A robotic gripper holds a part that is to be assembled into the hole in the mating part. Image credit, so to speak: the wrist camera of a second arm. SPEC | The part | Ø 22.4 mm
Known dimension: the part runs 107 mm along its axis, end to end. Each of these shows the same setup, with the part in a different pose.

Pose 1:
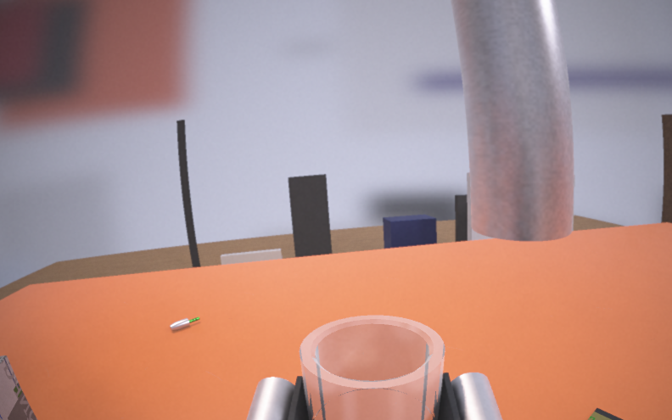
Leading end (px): (521, 226)
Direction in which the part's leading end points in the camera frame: [0.10, 0.95, 0.30]

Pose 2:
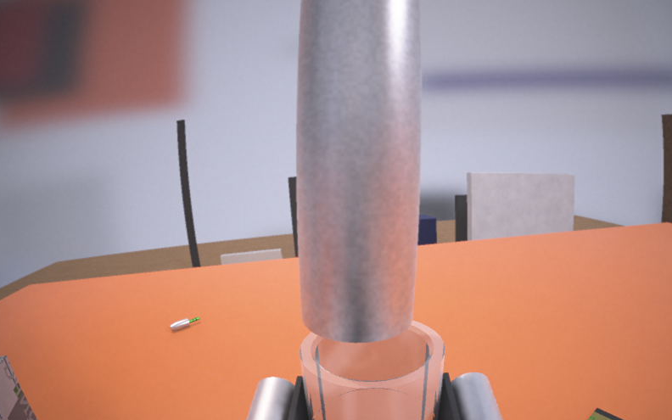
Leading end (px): (357, 314)
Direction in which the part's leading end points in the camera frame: [-0.01, 0.96, 0.26]

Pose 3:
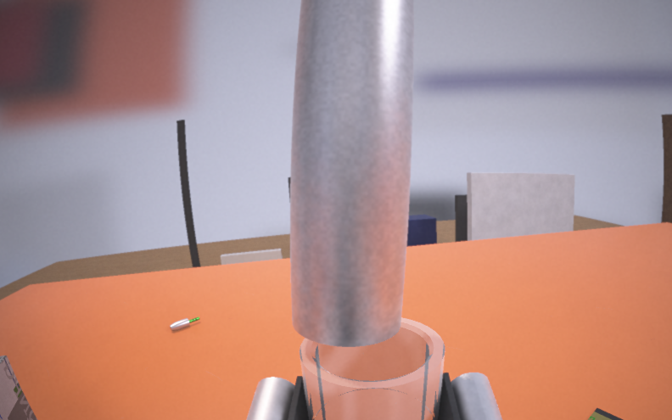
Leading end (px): (346, 320)
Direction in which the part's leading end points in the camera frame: [-0.03, 0.97, 0.22]

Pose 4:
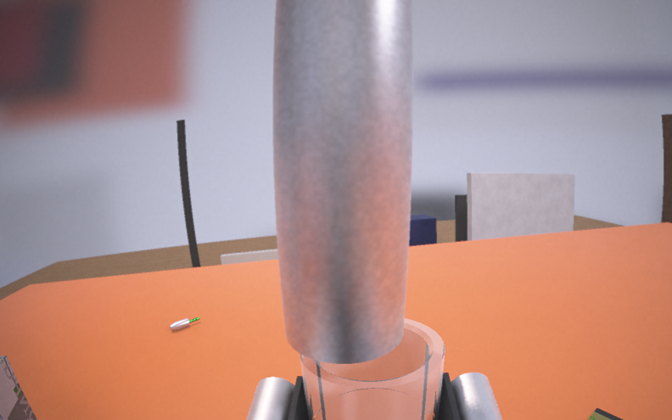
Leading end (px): (344, 328)
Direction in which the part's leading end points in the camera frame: [-0.01, 0.95, 0.31]

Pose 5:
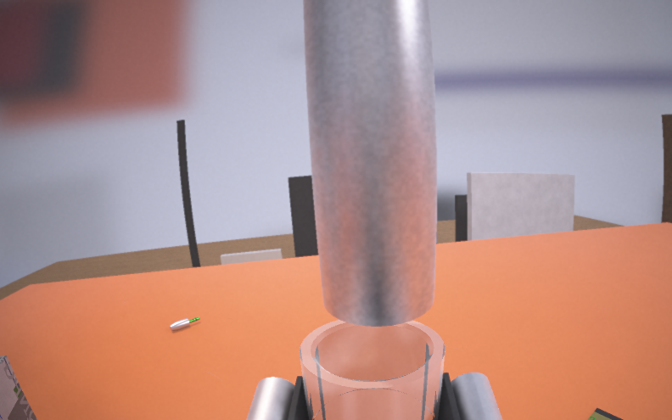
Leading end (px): (378, 297)
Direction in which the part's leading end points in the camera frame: [0.05, 0.94, 0.34]

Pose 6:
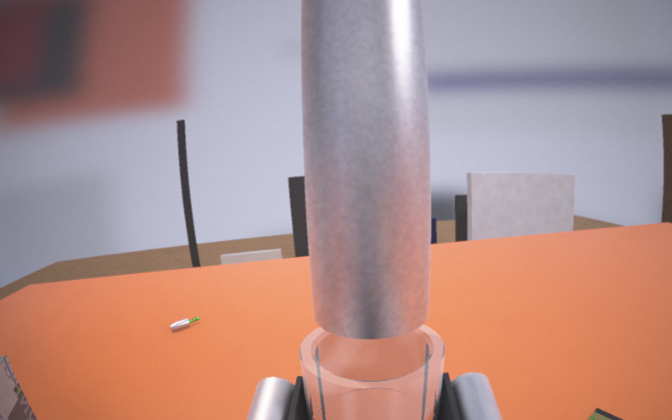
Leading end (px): (371, 312)
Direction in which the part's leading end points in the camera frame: [0.03, 0.97, 0.24]

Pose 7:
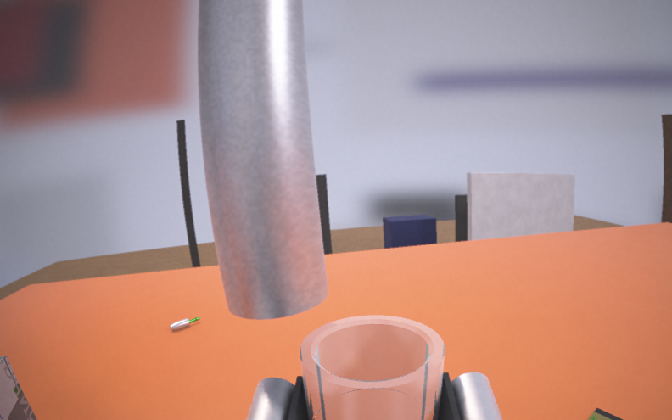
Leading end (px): (277, 297)
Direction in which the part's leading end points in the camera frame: [0.08, 0.96, 0.25]

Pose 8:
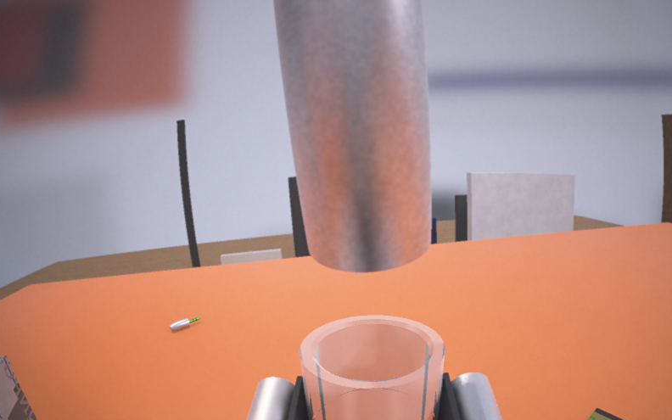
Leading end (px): (369, 239)
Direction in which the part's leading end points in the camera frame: [0.09, 0.87, 0.49]
